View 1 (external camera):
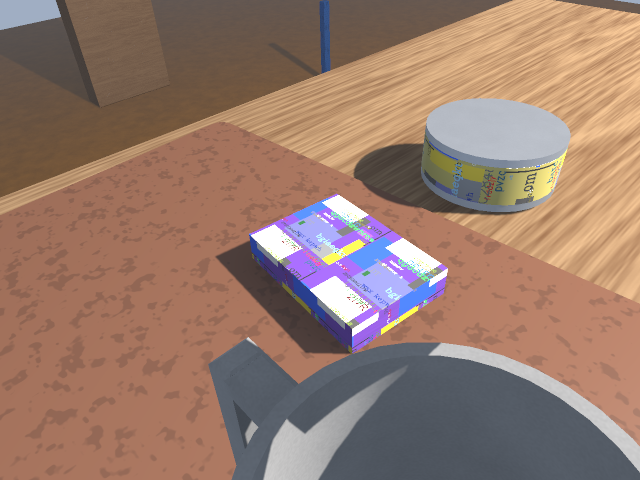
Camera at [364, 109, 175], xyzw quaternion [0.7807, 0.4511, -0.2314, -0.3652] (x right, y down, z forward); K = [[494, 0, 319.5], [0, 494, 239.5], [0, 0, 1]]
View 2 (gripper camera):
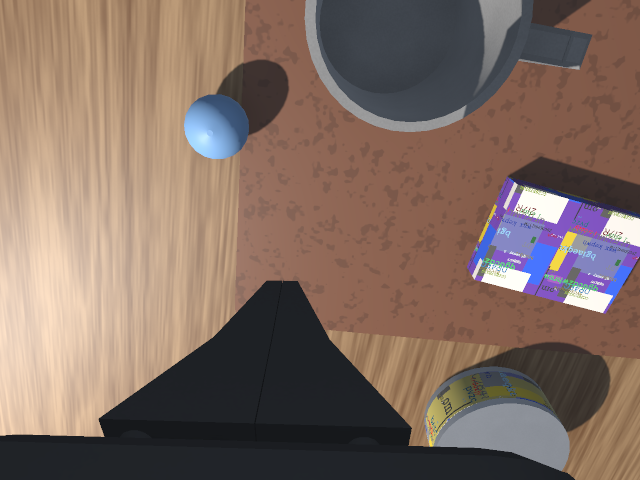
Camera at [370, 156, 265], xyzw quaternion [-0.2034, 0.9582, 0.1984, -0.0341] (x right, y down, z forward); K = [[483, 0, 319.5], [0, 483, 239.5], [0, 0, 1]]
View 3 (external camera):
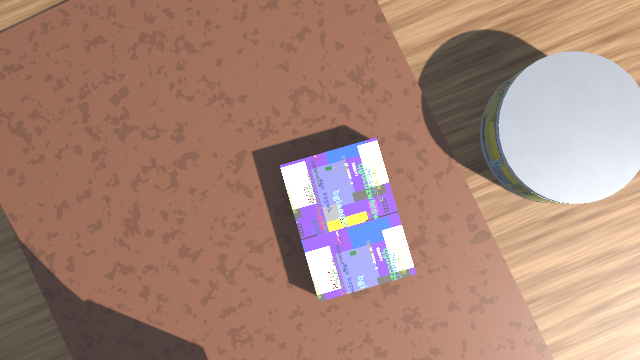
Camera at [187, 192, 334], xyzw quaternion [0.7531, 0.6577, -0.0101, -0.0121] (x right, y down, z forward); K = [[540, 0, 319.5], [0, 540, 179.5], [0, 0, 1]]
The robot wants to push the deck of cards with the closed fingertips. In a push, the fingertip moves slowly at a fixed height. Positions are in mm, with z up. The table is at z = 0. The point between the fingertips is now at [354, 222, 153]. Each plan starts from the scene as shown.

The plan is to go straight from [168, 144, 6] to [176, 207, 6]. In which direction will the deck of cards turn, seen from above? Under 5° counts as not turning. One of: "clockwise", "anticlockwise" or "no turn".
clockwise

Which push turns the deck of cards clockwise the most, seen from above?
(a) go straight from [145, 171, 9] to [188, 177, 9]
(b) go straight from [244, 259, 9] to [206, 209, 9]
(b)

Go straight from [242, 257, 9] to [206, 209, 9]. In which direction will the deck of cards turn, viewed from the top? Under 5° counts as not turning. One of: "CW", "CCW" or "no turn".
CW

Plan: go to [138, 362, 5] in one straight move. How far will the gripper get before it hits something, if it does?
About 235 mm

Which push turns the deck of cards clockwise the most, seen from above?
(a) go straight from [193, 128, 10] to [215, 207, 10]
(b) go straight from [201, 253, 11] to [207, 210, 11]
(b)

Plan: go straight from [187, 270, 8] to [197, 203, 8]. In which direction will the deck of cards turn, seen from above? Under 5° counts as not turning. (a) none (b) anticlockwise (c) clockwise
b

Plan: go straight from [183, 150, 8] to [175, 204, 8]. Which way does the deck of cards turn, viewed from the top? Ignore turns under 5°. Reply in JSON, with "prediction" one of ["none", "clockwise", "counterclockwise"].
{"prediction": "clockwise"}

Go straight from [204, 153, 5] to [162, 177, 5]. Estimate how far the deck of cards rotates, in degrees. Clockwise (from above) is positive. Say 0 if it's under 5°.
21

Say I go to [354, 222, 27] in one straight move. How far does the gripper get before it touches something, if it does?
All the way

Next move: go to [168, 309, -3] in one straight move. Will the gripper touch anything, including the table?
Yes.
